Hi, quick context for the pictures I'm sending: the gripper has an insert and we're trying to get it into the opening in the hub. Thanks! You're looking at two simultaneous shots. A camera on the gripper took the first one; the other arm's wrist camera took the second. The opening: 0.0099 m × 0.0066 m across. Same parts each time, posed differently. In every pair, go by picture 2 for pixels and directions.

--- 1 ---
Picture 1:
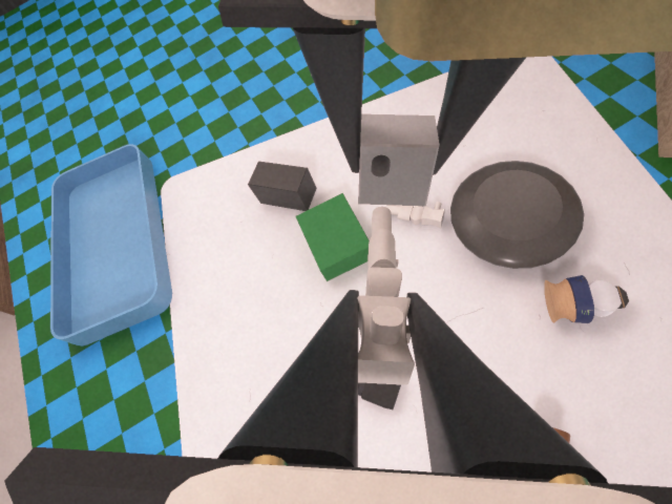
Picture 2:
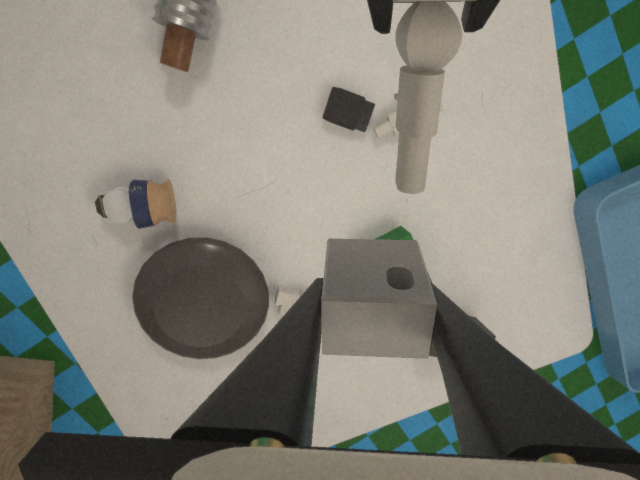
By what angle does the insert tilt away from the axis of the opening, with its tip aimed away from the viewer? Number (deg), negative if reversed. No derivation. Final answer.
0
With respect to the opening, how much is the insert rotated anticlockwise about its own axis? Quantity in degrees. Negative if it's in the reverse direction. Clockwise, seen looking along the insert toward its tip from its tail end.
0
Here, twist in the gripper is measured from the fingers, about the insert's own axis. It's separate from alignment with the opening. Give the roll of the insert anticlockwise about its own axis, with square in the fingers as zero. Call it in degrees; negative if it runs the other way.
0
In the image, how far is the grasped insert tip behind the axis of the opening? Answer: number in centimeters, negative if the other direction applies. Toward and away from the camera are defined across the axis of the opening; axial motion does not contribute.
0.00
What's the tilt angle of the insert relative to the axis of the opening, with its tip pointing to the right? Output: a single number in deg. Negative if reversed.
0
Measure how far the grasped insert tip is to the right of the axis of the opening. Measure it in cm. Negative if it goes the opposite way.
0.00
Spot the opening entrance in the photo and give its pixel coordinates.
(400,277)

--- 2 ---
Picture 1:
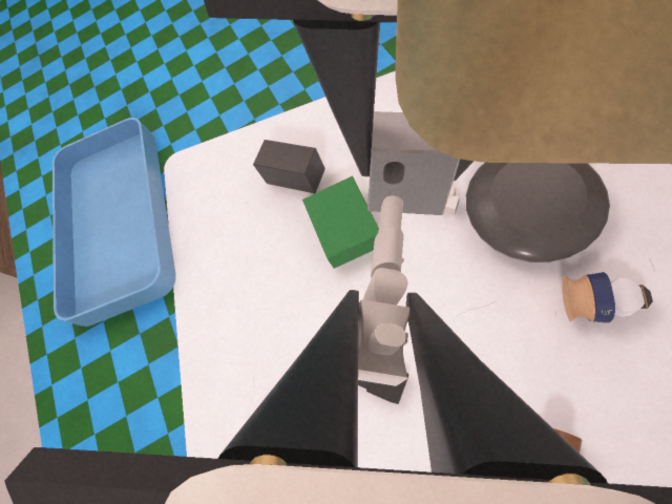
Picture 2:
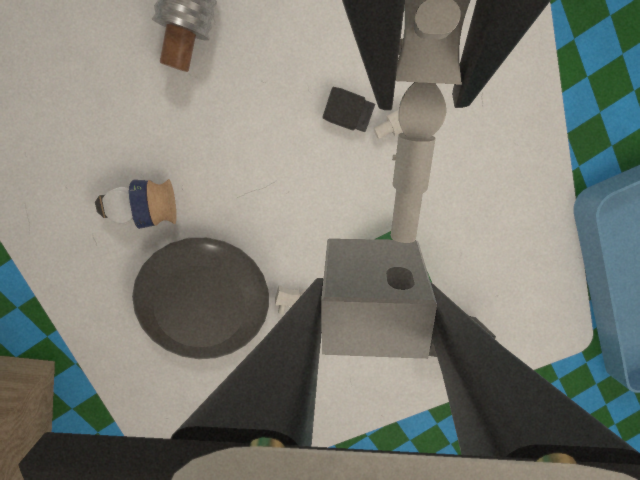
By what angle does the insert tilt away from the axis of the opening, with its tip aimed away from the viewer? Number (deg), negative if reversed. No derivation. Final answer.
-8
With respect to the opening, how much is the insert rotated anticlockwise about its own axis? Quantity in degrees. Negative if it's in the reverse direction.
-7
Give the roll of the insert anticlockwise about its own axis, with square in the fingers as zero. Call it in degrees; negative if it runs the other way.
-7
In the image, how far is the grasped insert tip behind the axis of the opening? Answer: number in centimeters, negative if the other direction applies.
0.27
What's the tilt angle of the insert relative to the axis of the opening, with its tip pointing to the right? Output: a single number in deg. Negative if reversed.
-2
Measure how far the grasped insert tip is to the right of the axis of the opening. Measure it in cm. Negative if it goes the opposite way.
-0.03
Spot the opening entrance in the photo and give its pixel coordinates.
(400,277)

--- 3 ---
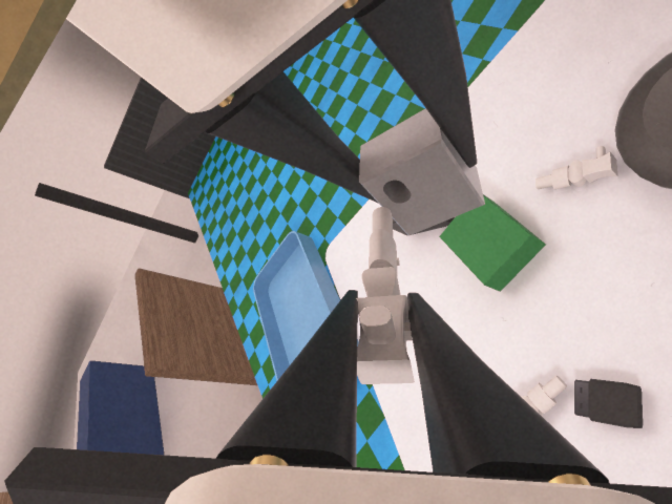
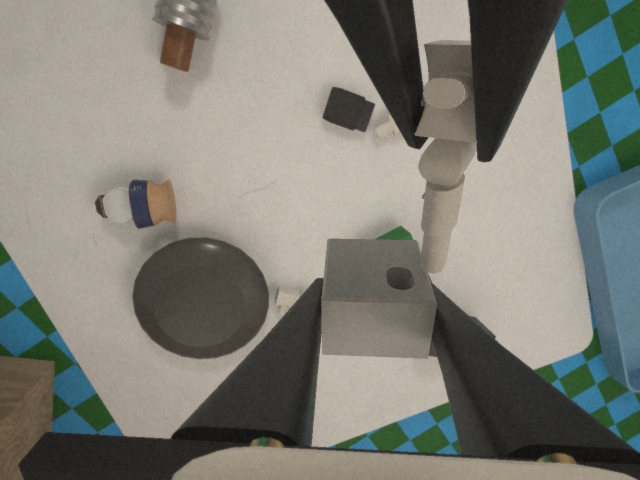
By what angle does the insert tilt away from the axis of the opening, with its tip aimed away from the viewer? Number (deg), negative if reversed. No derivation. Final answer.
0
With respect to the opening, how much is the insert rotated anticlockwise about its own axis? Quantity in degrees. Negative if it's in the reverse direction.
-25
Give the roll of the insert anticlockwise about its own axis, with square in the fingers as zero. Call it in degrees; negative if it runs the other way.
12
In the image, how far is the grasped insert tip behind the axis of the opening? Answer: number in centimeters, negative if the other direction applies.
0.82
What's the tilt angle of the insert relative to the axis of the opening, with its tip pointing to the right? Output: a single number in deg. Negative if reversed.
0
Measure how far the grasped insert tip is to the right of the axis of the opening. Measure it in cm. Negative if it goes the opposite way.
0.77
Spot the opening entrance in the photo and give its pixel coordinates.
(400,277)

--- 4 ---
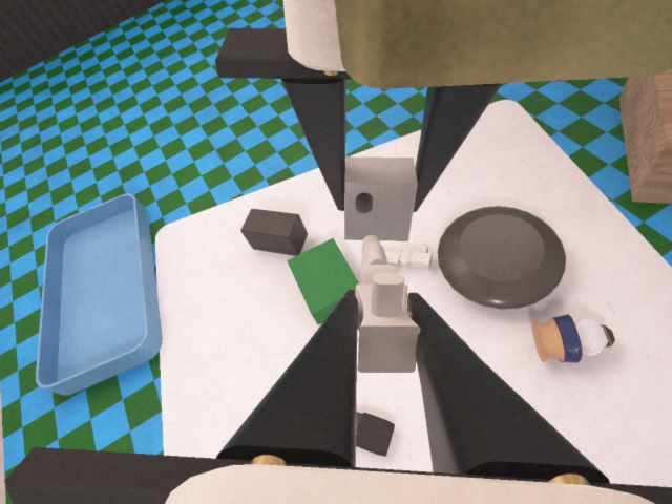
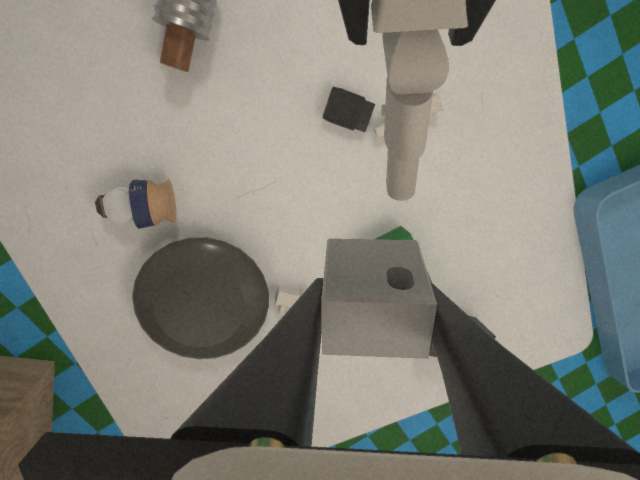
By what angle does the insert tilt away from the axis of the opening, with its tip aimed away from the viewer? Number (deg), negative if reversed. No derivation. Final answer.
17
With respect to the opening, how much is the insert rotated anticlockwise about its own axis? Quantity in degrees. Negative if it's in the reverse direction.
0
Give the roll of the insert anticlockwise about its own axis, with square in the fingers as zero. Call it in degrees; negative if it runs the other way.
0
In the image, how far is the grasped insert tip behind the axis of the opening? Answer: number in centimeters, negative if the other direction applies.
-0.05
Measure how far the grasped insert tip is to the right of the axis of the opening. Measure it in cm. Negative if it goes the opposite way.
-0.20
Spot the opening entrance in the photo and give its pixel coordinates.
(400,277)
